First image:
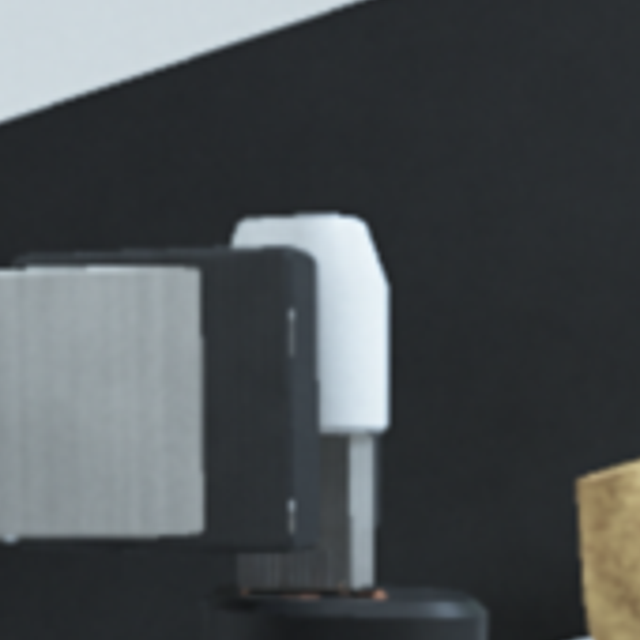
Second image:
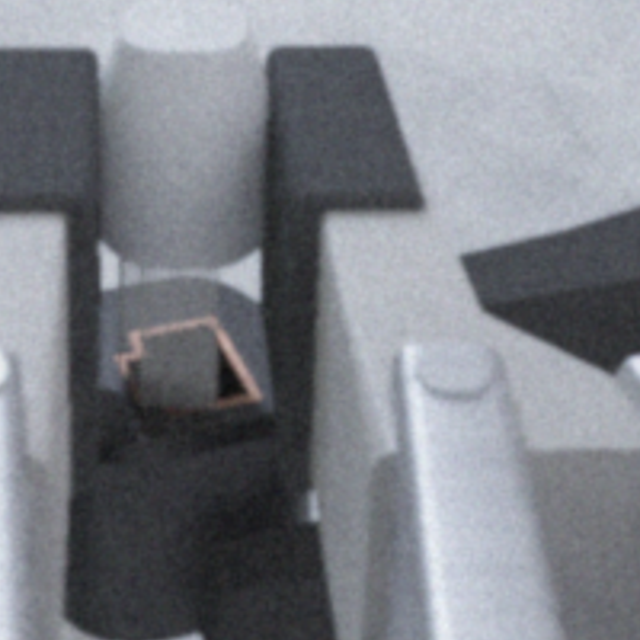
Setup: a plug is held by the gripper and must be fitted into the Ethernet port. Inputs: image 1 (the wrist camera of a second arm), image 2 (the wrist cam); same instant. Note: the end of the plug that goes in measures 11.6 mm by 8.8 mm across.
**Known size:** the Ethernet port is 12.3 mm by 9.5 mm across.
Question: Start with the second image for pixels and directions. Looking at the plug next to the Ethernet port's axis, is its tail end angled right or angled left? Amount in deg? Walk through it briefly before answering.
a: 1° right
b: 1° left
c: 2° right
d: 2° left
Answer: Tip at (180, 369)
30 mm back along its center line: (183, 74)
If it were straight, that would be at (171, 70)
The difference has a component of 11.6 px right
At about 11.54 px/mm, that's 11.6 / 11.54 = 1.0 mm
Its tail end leans asin(1.0 / 30) = 2° that way, so its tip points left
Final answer: c
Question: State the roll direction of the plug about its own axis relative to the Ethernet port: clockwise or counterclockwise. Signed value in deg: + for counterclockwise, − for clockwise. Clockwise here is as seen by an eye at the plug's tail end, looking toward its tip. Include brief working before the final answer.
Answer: Across its tip, its midline runs from (133, 367) to (228, 371)
Matched to the Ethernet port, that would run from (134, 377) to (226, 361)
So it's rolled about 20° clockwise
Final answer: -20
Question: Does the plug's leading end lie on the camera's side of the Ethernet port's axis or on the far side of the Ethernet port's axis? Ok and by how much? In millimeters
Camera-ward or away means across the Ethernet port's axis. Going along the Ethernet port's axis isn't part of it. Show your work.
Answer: The second image: tip at (180, 369), Ethernet port at (192, 365)
The first image: tip at (305, 588), Ethernet port at (313, 593)
Let g be the gap along the axis, d the offset away from the second image's camera, and s the offset to the right in the second image
s ≈ -1.1 mm
In the second image it looks -0.3 mm out along the axis: 0.83 g + 0.56 d = -0.3
In the first image it looks -0.8 mm across the axis (right is positive): 0.96 d - 0.27 s = -0.8
Solving: g = 0.4 mm, d = -1.1 mm
Final answer: Camera's side, 1.1 mm
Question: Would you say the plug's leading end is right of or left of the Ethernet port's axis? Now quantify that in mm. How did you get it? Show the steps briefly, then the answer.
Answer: Tip at (180, 369), Ethernet port at (192, 365)
Gap along the axis ≈ 0.4 mm
Pushed straight in, it lands at (180, 373)
Its miss has a component of 12.2 px left
Scale that way ≈ 10.83 px/mm
Offset = 12.2 / 10.83 = 1.1 mm
Final answer: Left, 1.1 mm
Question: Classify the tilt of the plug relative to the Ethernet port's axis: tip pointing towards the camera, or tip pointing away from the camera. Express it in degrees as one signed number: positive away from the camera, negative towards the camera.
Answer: 2
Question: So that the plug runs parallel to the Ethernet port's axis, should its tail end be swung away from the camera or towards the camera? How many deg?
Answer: Away, 2°
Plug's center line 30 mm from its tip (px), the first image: (302, 274)
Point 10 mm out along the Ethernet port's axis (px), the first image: (316, 489)
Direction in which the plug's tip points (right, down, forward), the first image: [0.01, 1.00, 0.08]
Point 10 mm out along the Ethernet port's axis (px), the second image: (190, 269)
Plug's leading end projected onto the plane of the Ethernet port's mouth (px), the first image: (305, 592)
